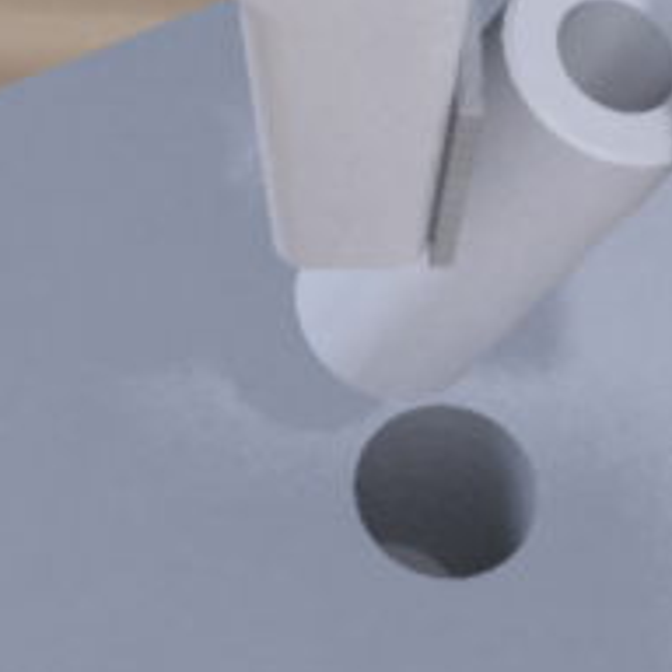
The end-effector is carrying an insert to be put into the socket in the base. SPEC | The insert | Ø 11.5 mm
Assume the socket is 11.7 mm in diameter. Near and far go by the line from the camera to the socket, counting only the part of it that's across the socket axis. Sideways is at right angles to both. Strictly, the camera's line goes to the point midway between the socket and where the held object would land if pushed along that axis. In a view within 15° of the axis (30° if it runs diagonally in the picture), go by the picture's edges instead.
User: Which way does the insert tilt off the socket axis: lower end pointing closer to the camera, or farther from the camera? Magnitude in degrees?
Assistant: closer, 5.8 degrees
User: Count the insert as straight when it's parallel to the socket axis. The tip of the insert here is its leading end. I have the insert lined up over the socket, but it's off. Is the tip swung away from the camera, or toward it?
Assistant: Toward the camera.
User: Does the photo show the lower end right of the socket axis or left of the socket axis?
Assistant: left
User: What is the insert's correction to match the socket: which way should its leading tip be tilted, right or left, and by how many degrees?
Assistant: Right, 12.8 degrees
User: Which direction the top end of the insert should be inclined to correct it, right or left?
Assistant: It should be inclined to the left.
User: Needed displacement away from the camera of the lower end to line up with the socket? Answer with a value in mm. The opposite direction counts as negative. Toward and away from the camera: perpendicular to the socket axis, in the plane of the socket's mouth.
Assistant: -3.0
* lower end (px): x=388, y=309
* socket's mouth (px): x=445, y=490
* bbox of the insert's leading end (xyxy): [295, 220, 480, 400]
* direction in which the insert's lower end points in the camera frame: [-0.31, 0.42, 0.85]
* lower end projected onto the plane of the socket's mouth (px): x=357, y=409
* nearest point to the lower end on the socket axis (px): x=487, y=397
